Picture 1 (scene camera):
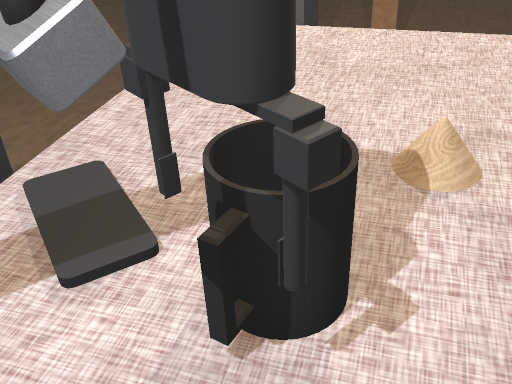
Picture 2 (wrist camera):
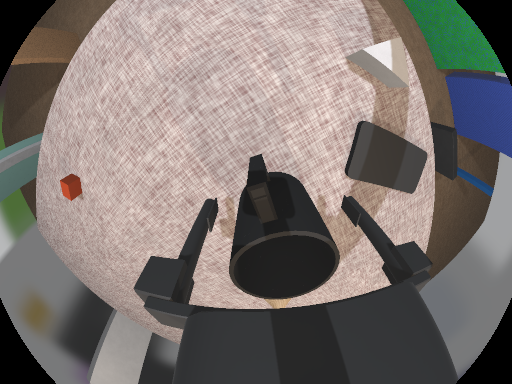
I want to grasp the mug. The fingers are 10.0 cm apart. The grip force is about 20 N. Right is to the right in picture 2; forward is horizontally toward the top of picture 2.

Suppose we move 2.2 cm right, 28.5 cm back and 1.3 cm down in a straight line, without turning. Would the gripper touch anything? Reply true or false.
false
